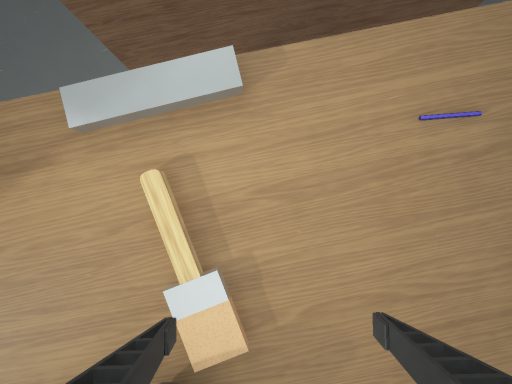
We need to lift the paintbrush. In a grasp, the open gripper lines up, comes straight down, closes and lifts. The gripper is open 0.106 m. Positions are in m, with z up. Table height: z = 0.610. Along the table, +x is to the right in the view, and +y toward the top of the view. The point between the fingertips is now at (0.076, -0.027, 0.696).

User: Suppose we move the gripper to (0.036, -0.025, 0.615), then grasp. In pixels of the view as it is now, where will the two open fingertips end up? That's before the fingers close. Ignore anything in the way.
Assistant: (157, 278) and (282, 275)

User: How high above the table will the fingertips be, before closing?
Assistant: 0.005 m

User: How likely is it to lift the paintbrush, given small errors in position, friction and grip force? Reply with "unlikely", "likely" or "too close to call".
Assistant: likely
